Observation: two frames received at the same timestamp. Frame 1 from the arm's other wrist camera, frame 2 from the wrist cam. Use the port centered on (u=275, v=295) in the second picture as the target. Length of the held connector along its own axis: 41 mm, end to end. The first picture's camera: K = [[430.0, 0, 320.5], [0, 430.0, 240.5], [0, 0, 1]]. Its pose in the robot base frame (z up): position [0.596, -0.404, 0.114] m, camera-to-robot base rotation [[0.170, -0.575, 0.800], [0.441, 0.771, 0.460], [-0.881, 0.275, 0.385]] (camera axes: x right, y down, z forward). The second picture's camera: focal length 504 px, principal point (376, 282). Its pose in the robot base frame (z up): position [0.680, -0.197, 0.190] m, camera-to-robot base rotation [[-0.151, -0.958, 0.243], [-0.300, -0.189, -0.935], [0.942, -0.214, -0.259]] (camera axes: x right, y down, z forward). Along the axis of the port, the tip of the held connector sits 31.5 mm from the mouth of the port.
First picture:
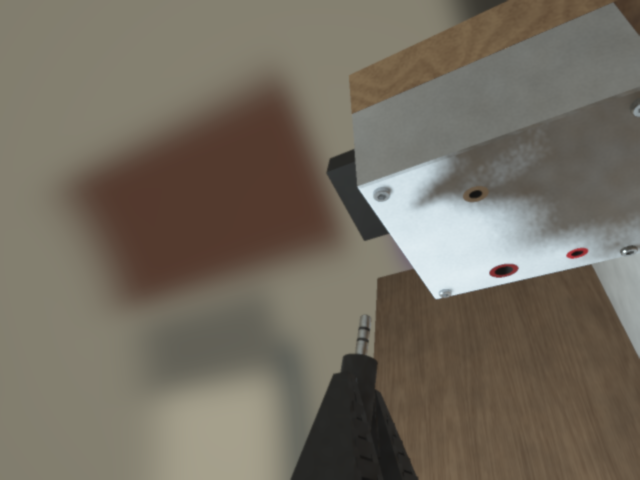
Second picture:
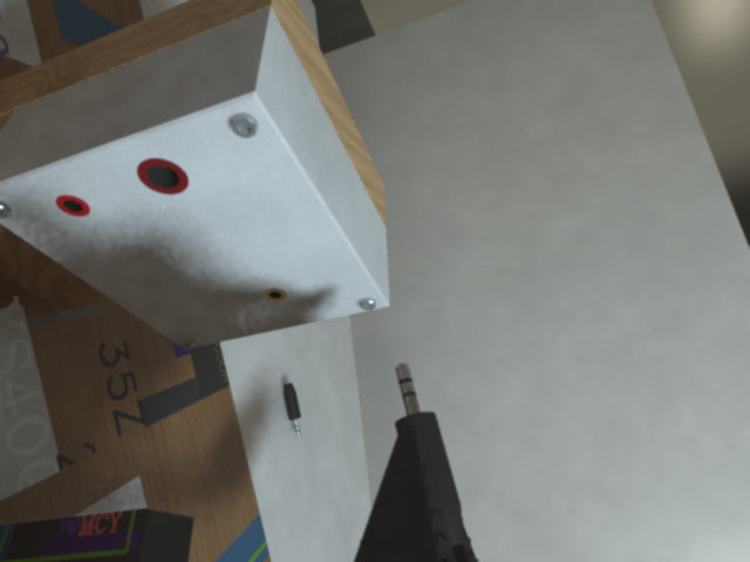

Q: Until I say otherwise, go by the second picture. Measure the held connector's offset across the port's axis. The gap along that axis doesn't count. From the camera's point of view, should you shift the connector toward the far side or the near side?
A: The far side
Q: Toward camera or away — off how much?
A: 16.9 mm toward the camera.
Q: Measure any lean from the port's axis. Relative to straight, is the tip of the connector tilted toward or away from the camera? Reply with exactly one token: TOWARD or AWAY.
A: TOWARD
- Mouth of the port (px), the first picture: (475, 194)
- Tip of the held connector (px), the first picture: (366, 316)
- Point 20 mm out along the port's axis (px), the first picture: (490, 248)
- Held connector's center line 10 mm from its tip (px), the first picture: (361, 347)
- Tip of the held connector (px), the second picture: (401, 365)
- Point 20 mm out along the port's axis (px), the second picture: (269, 353)
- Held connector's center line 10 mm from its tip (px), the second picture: (411, 403)
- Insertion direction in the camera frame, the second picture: [-0.03, -0.82, 0.58]
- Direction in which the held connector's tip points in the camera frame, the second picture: [-0.21, -0.83, 0.52]
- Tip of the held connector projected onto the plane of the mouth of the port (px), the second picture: (395, 265)
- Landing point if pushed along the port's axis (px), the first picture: (359, 231)
